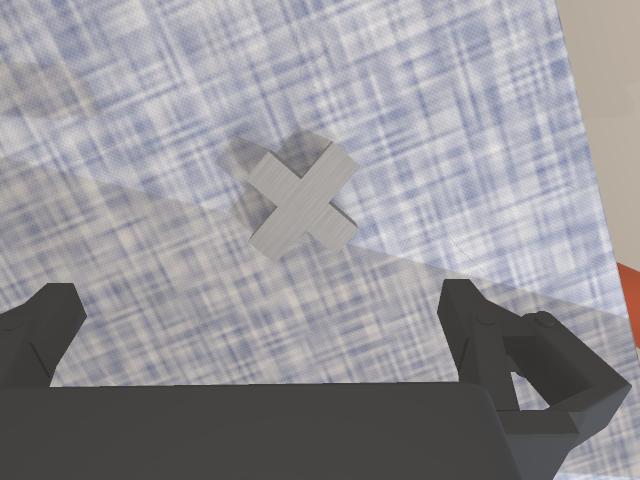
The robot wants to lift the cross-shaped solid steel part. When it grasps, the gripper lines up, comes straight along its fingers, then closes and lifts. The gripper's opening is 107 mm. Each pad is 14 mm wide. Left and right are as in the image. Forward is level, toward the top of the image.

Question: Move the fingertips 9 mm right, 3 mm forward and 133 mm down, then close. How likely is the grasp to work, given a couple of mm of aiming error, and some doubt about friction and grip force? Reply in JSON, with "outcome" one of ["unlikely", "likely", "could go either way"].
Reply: {"outcome": "likely"}

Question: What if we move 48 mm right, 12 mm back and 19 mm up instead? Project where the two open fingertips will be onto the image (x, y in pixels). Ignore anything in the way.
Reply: (235, 369) and (636, 364)

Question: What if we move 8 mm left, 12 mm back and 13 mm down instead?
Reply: (79, 320) and (401, 317)

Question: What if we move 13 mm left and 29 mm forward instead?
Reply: (18, 205) and (400, 202)

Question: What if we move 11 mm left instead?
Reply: (42, 300) and (403, 297)
